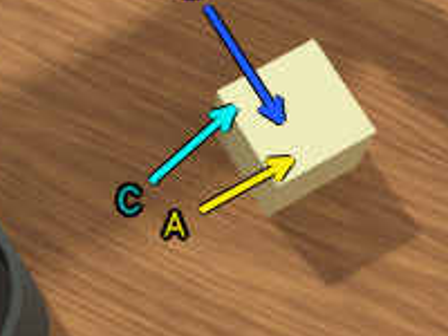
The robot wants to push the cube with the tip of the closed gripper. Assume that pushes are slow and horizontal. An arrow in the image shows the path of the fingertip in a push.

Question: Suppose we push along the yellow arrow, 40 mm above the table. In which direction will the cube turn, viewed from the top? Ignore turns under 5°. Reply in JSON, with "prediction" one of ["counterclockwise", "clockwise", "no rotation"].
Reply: {"prediction": "counterclockwise"}

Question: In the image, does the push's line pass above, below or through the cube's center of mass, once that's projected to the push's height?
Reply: Below it

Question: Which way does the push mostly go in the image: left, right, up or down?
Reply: right

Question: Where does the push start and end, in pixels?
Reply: From [202, 209] to [289, 160]
